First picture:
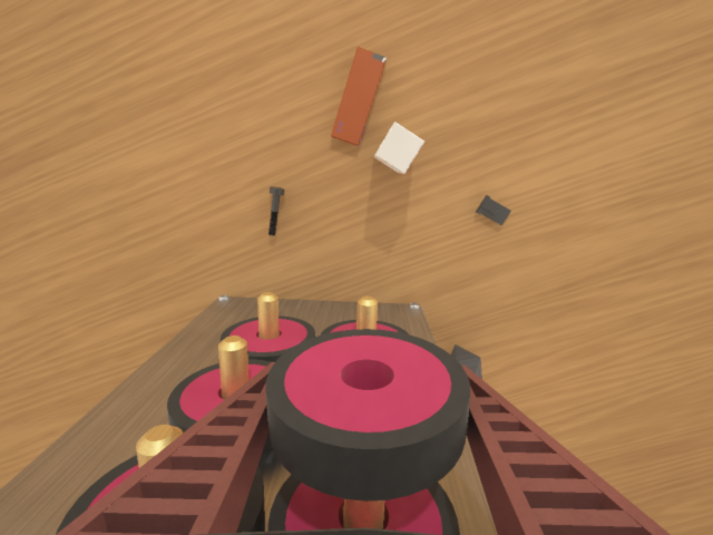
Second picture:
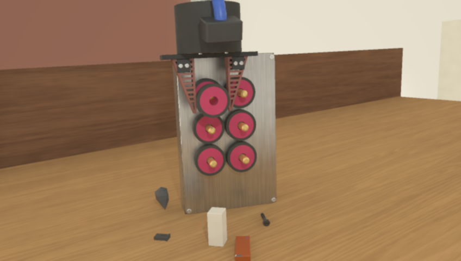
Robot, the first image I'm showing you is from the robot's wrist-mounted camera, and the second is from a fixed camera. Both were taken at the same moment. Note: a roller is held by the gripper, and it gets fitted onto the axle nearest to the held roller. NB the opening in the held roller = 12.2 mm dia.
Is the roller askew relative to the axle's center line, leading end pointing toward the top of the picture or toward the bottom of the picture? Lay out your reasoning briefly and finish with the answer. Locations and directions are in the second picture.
Leading end at (211, 100)
10 mm back along its center line: (213, 100)
If it were straight, that would be at (213, 101)
The difference has a component of 0.2 px toward the top of the picture
At about 0.76 px/mm, that's 0.2 / 0.76 = 0.3 mm
Its tail end leans asin(0.3 / 10) = 2° that way, so its leading end points toward the bottom of the picture
=> down
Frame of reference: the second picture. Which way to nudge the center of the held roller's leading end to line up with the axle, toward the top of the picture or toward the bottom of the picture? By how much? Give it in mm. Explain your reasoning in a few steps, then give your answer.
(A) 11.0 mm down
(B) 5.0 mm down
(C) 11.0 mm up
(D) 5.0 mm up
Leading end at (211, 100), axle at (210, 96)
Gap along the axis ≈ 2.6 mm
Pushed straight on, it lands at (210, 99)
Its miss has a component of 3.7 px toward the bottom of the picture
Scale that way ≈ 0.74 px/mm
Offset = 3.7 / 0.74 = 5.0 mm
=> D
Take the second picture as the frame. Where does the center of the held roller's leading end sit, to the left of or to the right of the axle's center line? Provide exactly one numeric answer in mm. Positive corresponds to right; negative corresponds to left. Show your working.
Leading end at (211, 100), axle at (210, 96)
Gap along the axis ≈ 2.6 mm
Pushed straight on, it lands at (210, 99)
Its miss has a component of 0.2 px right
Scale that way ≈ 0.73 px/mm
Offset = 0.2 / 0.73 = 0.3 mm
=> 0.3
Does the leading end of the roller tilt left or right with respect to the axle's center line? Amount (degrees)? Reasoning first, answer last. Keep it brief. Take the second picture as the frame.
Leading end at (211, 100)
10 mm back along its center line: (213, 100)
If it were straight, that would be at (213, 101)
The difference has a component of 0.2 px right
At about 0.74 px/mm, that's 0.2 / 0.74 = 0.3 mm
Its tail end leans asin(0.3 / 10) = 2° that way, so its leading end points left
=> 2° left
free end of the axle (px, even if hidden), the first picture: (367, 442)
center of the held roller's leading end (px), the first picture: (366, 418)
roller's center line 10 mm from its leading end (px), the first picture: (367, 382)
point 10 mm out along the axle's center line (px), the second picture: (212, 97)
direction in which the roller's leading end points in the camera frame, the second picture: [-0.29, -0.15, 0.95]
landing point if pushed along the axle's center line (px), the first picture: (366, 427)
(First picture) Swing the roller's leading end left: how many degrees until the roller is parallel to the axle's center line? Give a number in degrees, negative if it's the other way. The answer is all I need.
2
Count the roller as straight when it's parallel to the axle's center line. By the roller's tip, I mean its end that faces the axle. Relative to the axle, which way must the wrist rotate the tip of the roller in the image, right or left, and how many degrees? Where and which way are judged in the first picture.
Left, 2 degrees
